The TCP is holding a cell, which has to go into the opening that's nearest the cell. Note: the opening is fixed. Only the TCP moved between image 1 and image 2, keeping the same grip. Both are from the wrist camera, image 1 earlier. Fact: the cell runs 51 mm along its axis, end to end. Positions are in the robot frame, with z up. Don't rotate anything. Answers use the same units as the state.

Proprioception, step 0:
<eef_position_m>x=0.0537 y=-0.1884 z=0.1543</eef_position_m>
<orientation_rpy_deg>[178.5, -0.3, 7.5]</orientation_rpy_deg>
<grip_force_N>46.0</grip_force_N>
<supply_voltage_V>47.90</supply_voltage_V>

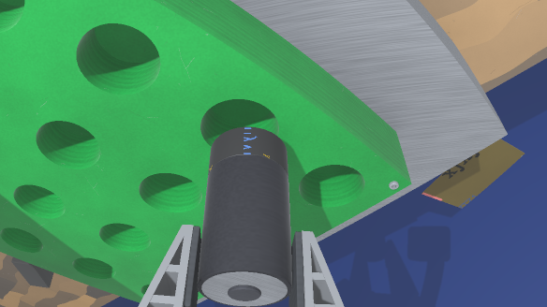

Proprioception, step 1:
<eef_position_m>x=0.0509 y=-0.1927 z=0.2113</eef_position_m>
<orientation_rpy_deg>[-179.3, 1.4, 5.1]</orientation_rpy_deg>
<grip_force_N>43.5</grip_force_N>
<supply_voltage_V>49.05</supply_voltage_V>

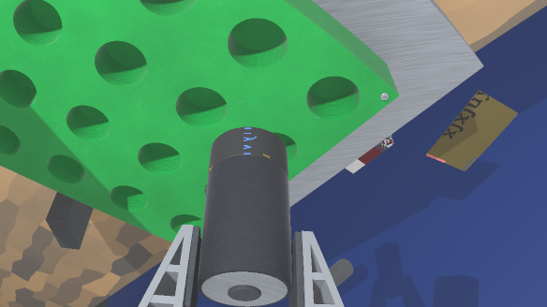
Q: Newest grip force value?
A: 43.5 N
